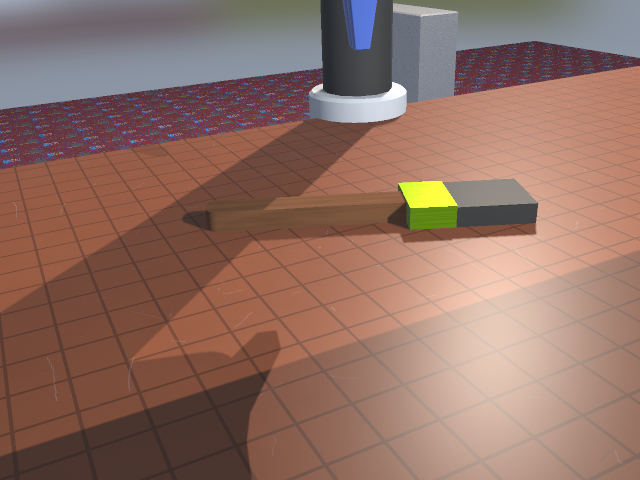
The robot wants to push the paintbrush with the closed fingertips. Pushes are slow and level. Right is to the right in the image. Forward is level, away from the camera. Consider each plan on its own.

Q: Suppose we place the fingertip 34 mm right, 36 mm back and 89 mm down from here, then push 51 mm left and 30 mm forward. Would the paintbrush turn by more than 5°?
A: Yes

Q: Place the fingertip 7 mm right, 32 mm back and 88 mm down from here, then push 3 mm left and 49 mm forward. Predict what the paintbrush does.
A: It slides, and turns clockwise by about 25° (seen from above).

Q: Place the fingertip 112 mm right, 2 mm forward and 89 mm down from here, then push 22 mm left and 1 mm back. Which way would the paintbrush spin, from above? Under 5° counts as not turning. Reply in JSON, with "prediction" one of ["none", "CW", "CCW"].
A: {"prediction": "none"}
